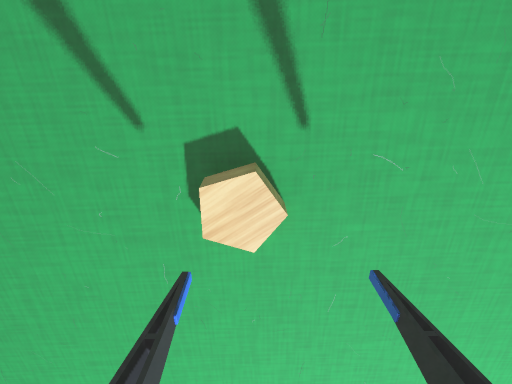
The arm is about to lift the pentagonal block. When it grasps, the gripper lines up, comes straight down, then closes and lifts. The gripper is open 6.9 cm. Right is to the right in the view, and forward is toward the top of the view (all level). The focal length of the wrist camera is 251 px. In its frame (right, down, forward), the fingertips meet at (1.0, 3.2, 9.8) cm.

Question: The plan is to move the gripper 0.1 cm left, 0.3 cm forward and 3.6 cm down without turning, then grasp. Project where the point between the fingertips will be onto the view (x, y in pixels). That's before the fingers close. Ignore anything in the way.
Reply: (271, 222)

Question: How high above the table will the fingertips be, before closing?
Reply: 0.6 cm

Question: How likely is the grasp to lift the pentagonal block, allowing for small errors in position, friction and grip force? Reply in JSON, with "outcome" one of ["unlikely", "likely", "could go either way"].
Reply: {"outcome": "could go either way"}

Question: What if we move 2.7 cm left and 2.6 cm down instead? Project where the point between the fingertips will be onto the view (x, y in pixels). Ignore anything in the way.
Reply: (219, 237)

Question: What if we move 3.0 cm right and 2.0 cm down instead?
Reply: (341, 243)

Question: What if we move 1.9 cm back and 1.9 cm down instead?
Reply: (275, 278)

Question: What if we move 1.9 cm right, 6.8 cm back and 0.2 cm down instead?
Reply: (312, 379)
